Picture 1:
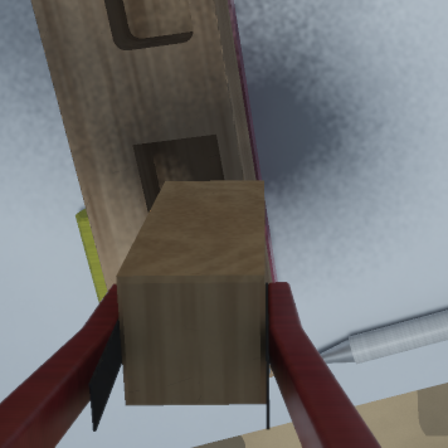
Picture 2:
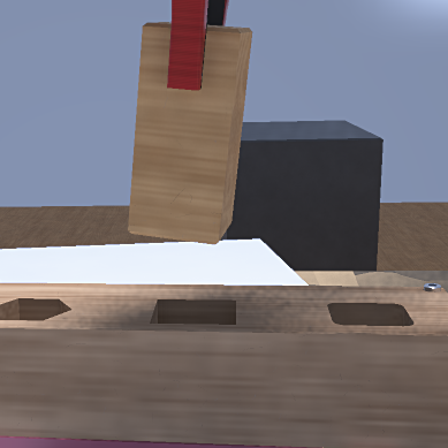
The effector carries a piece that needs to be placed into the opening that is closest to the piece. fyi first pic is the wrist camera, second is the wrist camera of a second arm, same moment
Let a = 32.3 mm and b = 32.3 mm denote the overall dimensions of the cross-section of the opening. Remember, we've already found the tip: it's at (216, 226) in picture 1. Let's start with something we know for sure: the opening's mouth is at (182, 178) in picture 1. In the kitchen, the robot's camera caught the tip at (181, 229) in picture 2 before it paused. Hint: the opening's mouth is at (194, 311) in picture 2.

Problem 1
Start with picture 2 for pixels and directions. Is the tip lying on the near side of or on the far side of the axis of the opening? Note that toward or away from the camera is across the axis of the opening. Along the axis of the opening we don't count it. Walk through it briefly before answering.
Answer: Picture 2: tip at (181, 229), opening at (194, 311)
Picture 1: tip at (216, 226), opening at (182, 178)
Let g be the gap along the axis, d the offset away from picture 2's camera, and s the offset to the right in picture 2
s ≈ -4.9 mm
In picture 2 it looks 29.8 mm out along the axis: 0.96 g + 0.29 d = 29.8
In picture 1 it looks 16.2 mm across the axis (right is positive): -0.83 d - 0.55 s = 16.2
Solving: g = 36.0 mm, d = -16.3 mm
Final answer: near side
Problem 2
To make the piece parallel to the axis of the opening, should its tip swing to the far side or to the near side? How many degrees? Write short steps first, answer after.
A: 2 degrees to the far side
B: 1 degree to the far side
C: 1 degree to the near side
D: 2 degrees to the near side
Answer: If it were straight, the piece would be seen about 78° from end-on
It's seen about 76° from end-on
Its back end leans 78 - 76 = 2° to the near side, so its tip points to the far side
Final answer: D
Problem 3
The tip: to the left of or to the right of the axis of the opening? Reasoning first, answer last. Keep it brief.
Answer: Tip at (181, 229), opening at (194, 311)
Gap along the axis ≈ 36.2 mm
Pushed straight in, it lands at (182, 324)
Its miss has a component of 12.7 px left
Scale that way ≈ 2.61 px/mm
Offset = 12.7 / 2.61 = 4.9 mm
Final answer: left
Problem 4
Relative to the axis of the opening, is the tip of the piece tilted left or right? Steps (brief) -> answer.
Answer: Tip at (181, 229)
30 mm back along its center line: (188, 147)
If it were straight, that would be at (180, 146)
The difference has a component of 8.2 px right
At about 2.83 px/mm, that's 8.2 / 2.83 = 2.9 mm
Its back end leans asin(2.9 / 30) = 6° that way, so its tip points left
Final answer: left
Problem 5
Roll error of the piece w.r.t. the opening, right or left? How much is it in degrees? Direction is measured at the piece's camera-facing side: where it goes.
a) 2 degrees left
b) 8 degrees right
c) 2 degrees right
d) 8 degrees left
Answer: d
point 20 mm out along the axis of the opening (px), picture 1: (173, 200)
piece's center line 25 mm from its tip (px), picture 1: (210, 257)
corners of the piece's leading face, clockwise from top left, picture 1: (169, 183), (260, 182), (261, 267), (173, 267)
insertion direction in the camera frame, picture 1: [0.03, -0.34, 0.94]
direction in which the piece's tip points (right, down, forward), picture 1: [0.00, -0.24, 0.97]
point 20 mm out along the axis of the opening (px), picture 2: (194, 261)
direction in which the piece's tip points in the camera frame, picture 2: [-0.06, 0.95, 0.31]
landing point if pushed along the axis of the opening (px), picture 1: (225, 182)
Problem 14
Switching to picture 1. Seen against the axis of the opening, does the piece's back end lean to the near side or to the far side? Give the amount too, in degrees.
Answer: 6 degrees to the near side
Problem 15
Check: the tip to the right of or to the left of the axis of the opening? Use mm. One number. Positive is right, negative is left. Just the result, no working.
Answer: 16.5
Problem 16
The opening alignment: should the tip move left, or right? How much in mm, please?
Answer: 16.5 mm left
